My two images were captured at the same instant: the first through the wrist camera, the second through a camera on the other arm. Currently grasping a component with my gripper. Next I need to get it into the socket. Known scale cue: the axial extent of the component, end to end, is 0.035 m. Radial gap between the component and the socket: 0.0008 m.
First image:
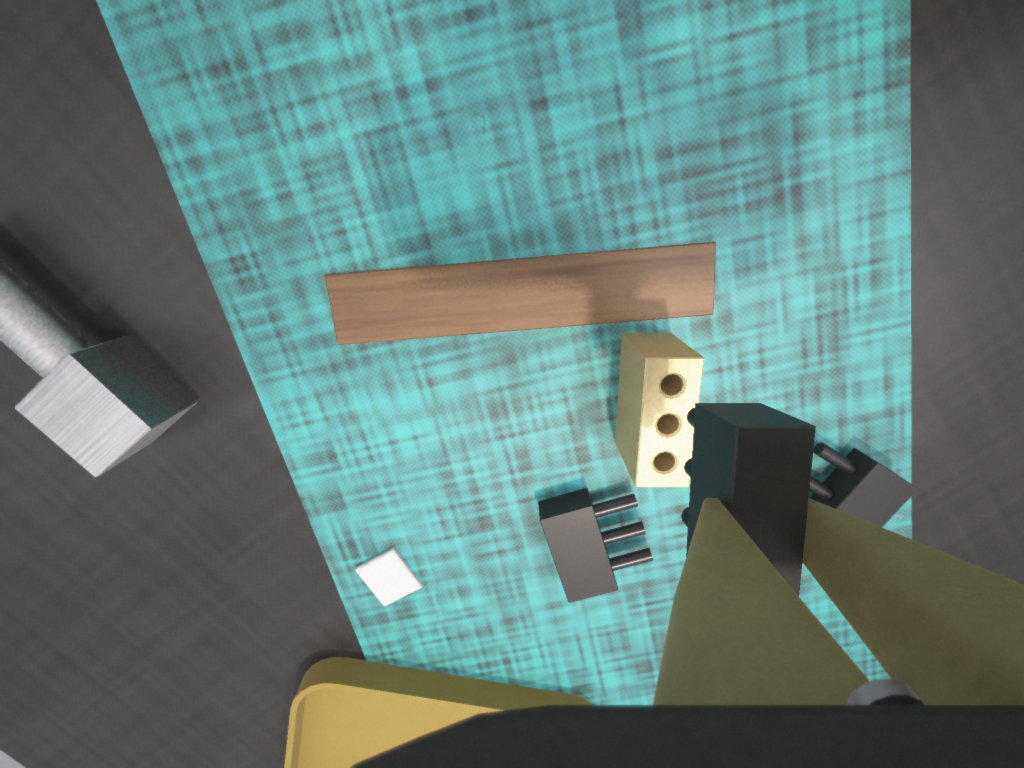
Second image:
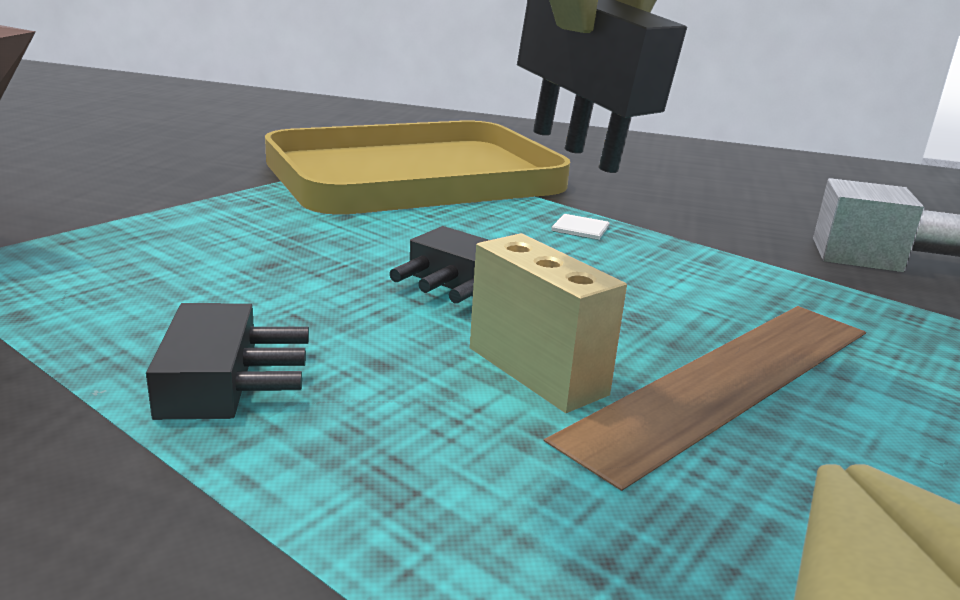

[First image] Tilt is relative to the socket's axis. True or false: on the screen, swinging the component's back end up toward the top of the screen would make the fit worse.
True
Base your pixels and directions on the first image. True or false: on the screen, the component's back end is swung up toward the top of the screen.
True
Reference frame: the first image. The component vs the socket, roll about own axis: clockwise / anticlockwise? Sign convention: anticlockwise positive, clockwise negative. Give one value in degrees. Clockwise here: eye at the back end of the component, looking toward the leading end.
0
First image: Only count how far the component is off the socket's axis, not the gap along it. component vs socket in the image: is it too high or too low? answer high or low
high
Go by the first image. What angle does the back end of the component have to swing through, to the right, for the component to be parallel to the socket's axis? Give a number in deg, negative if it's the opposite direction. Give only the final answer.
-1
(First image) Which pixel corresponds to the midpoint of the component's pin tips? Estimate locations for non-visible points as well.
[693, 467]
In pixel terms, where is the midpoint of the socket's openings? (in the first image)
[668, 425]
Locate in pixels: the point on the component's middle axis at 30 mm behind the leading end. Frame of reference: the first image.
[754, 522]
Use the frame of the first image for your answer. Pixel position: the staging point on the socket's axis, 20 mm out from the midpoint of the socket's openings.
[691, 455]
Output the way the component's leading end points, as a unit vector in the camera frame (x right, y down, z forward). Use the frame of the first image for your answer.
[-0.01, -0.17, 0.99]
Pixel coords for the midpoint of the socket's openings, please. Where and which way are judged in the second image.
[548, 261]
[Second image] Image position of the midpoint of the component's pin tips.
[573, 149]
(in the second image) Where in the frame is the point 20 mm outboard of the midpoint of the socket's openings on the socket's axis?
[556, 187]
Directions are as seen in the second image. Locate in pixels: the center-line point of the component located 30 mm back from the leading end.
[600, 25]
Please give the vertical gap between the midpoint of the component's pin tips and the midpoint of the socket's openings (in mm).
29.9 mm
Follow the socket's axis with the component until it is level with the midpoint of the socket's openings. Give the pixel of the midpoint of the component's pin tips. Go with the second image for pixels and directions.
[561, 262]
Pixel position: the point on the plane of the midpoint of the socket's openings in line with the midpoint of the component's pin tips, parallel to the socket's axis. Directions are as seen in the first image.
[659, 419]
